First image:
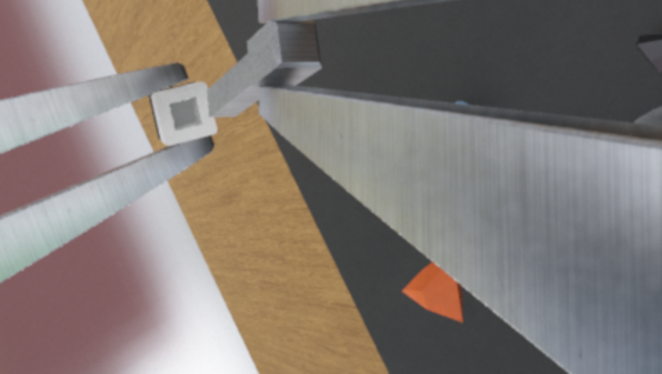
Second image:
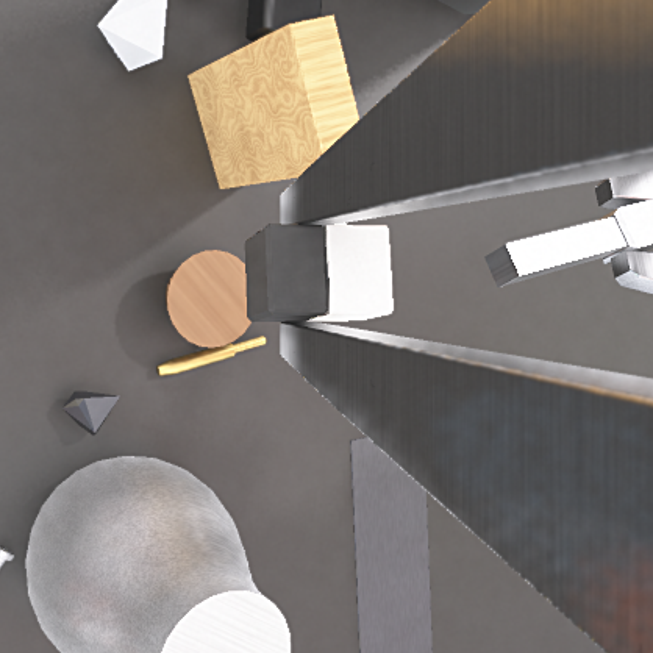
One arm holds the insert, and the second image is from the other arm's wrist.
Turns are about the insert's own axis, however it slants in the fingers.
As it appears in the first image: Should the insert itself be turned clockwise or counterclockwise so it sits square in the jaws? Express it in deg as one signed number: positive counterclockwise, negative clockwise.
1

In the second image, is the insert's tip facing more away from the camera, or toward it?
Toward
